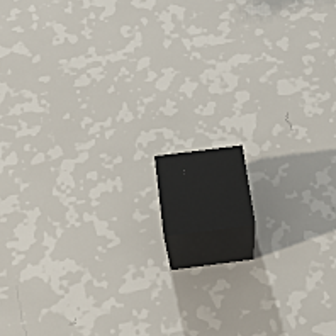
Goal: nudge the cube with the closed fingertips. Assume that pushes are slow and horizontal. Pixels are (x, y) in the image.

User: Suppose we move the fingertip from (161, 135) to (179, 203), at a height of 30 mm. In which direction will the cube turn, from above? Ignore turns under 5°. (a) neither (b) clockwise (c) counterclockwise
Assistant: c

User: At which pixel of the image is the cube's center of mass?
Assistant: (205, 209)
